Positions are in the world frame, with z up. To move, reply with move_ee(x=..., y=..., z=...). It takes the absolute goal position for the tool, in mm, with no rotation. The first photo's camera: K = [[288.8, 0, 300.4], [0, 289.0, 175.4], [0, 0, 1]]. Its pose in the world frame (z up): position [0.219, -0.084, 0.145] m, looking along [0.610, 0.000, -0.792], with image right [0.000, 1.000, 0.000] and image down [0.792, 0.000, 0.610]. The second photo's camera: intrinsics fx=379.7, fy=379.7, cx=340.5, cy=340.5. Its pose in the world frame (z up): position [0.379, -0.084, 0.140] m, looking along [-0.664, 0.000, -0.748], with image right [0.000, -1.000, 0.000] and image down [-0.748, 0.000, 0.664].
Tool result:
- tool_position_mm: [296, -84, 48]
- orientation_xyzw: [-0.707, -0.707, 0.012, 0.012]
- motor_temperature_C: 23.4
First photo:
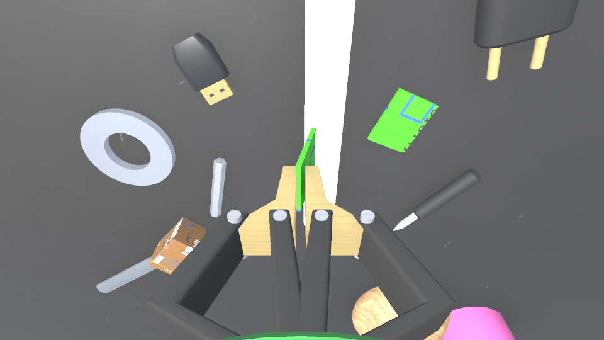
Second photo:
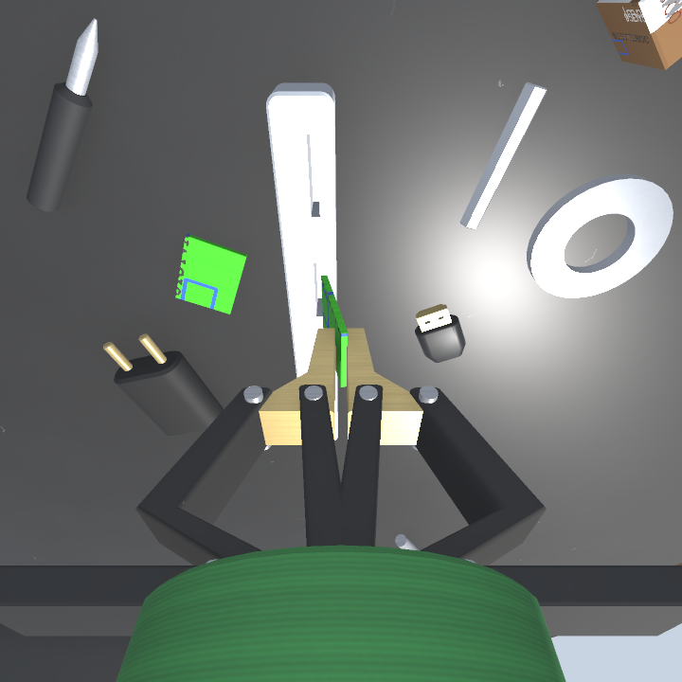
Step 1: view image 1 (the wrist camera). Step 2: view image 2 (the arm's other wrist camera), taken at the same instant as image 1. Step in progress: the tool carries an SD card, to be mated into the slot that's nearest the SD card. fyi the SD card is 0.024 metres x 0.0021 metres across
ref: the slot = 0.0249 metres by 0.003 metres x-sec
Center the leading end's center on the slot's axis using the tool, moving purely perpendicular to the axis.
move_ee(x=296, y=-81, z=48)
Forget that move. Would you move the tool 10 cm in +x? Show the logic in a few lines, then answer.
Now at [296, -84, 48]
Move by [100, 0, 0]
x: 296 + 100 = 396
y: -84 + 0 = -84
z: 48 + 0 = 48
Final answer: move_ee(x=396, y=-84, z=48)
